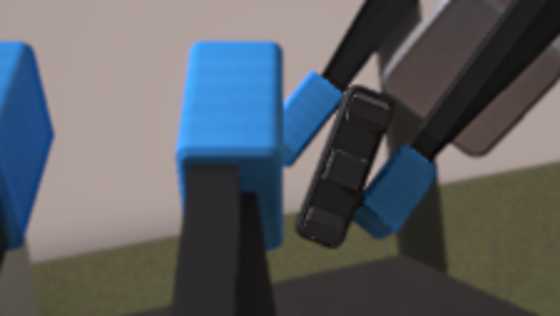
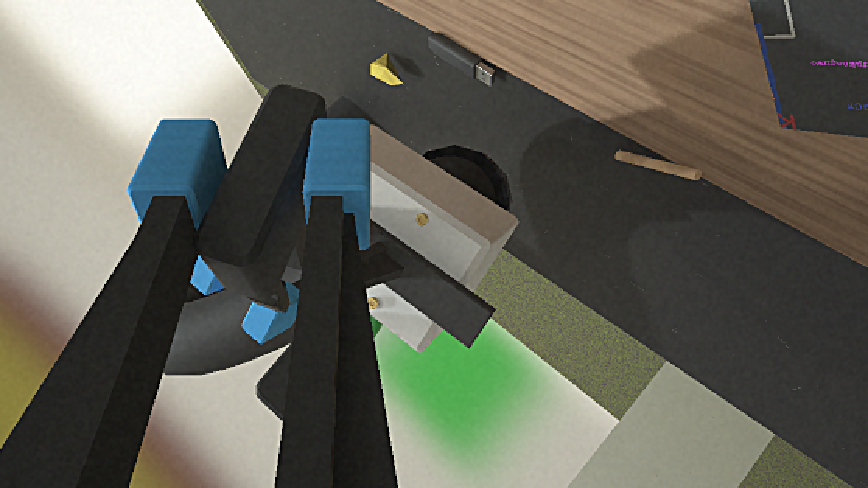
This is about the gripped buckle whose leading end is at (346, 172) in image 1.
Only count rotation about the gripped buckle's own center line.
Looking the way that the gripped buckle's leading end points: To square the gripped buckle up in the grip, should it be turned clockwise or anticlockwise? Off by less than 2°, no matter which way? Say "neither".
Anticlockwise
